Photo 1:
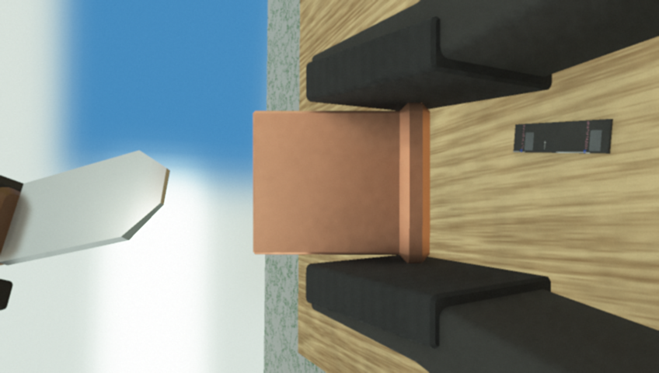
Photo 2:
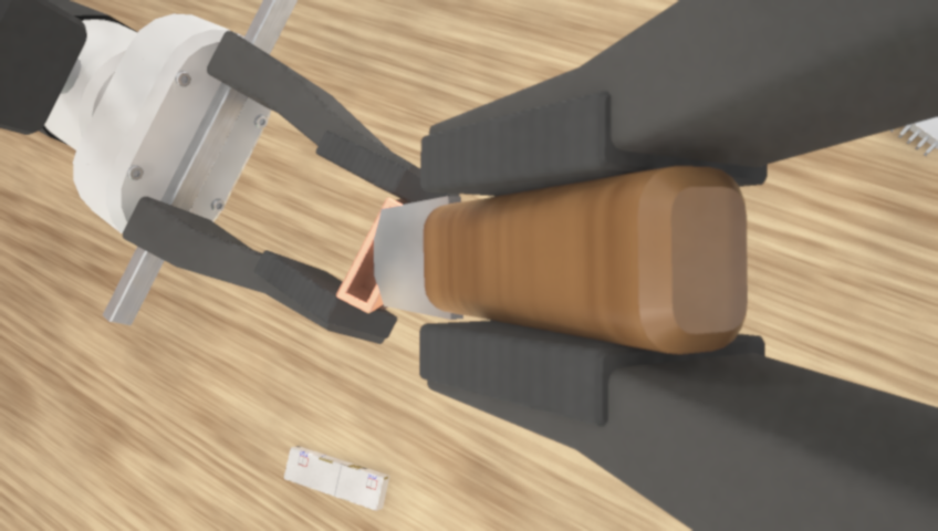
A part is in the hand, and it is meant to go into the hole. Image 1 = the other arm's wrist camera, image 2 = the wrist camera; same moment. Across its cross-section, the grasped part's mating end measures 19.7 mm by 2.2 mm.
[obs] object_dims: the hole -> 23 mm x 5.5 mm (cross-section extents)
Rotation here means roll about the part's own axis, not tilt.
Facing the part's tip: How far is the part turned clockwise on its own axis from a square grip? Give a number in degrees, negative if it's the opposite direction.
2
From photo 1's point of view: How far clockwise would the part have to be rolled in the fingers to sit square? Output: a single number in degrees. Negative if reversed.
-2
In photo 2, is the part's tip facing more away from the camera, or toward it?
Away
